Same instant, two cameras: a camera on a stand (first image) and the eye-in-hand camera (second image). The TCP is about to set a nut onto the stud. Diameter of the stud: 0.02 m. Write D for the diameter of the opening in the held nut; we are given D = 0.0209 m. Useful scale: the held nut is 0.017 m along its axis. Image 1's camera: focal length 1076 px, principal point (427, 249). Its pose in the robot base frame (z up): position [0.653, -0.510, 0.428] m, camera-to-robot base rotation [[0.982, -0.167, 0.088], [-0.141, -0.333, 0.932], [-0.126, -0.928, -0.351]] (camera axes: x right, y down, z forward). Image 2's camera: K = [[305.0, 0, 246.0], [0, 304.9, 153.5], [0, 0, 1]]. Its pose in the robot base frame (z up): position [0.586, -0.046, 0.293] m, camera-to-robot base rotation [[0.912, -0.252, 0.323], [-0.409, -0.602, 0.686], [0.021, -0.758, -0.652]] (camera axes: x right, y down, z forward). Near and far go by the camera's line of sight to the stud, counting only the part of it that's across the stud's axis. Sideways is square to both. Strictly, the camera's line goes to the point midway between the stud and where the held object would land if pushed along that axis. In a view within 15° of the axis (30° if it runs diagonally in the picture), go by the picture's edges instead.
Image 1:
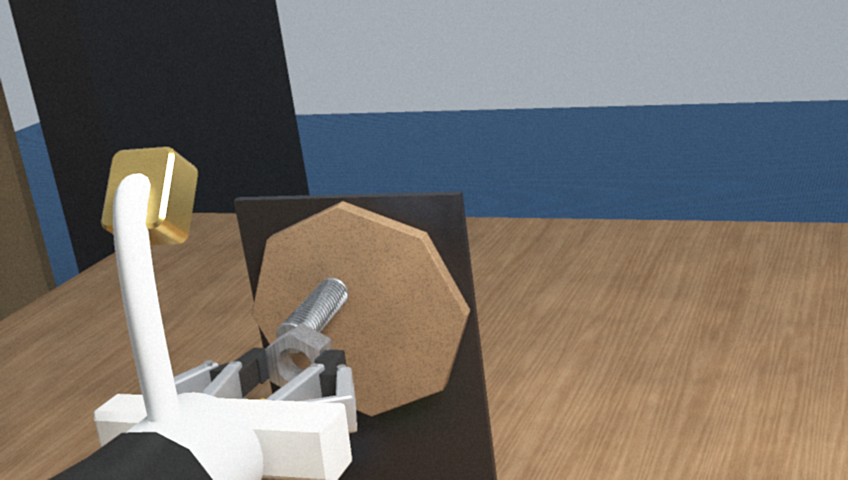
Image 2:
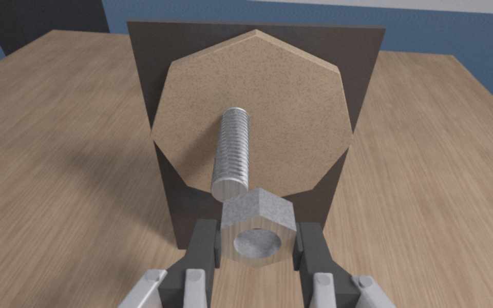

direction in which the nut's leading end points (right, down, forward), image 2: [0.01, -0.59, 0.81]

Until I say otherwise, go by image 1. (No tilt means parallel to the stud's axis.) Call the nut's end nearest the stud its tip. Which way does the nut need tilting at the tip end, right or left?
Left

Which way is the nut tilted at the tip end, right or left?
Right
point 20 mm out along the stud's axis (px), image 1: (276, 355)
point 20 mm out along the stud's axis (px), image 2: (226, 224)
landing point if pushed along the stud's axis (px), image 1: (314, 344)

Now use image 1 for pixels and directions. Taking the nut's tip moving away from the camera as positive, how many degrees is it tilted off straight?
3°

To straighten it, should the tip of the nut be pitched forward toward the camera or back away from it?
The tip should be pitched forward toward the camera.
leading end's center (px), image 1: (306, 353)
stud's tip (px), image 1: (291, 338)
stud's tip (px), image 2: (229, 192)
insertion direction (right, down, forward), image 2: [0.02, -0.65, 0.76]
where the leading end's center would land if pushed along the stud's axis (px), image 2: (256, 197)
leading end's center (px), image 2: (257, 215)

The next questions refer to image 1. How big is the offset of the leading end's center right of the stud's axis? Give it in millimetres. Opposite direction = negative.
12
